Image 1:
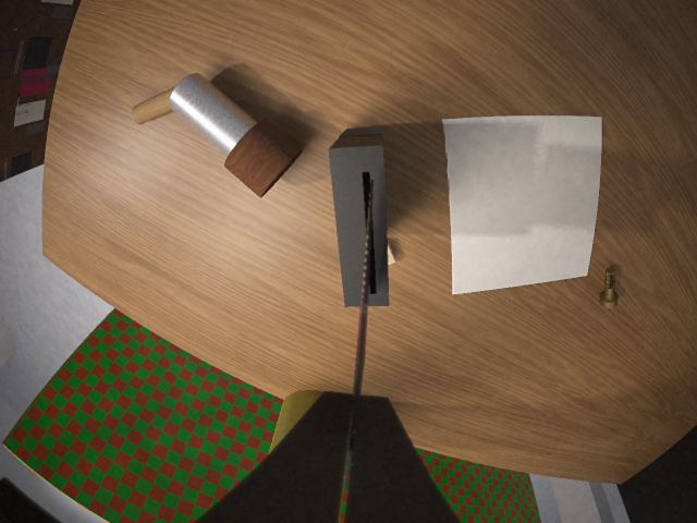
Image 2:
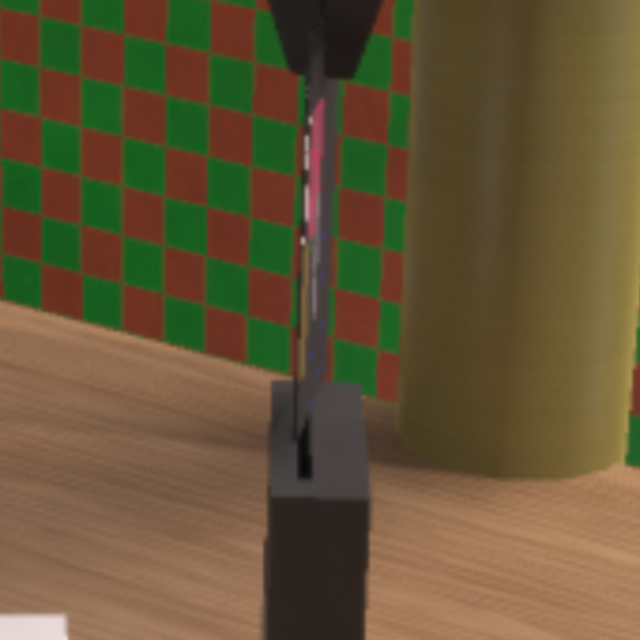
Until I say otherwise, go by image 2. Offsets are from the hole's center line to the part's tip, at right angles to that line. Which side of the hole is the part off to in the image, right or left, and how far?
Right, 1 mm

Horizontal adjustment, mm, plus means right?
-1 mm

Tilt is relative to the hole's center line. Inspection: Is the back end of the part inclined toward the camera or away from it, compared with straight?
The back end is inclined 3° away from the camera.

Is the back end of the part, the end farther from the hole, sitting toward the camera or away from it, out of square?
Away from it

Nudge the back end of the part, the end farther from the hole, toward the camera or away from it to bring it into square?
Toward the camera
